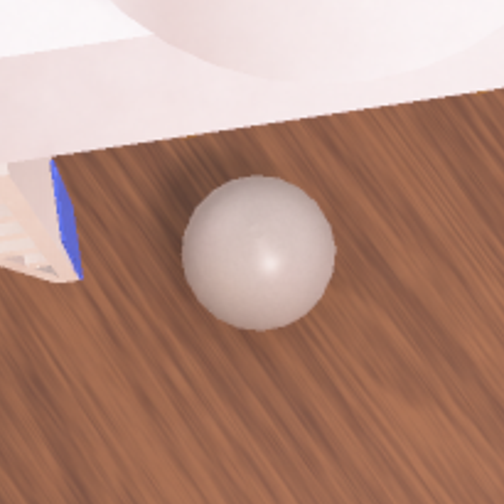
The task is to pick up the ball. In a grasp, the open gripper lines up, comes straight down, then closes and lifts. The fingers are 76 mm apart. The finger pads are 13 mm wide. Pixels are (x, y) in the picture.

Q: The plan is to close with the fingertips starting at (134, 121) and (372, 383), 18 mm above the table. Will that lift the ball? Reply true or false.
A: true
